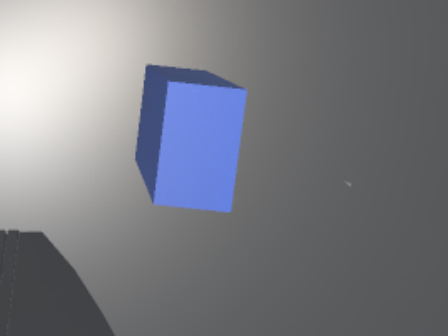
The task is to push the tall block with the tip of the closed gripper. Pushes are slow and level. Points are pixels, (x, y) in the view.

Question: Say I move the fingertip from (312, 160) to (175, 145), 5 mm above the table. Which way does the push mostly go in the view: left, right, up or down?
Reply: left

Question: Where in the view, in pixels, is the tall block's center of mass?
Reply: (183, 129)

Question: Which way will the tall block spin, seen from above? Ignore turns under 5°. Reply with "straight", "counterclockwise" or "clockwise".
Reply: clockwise
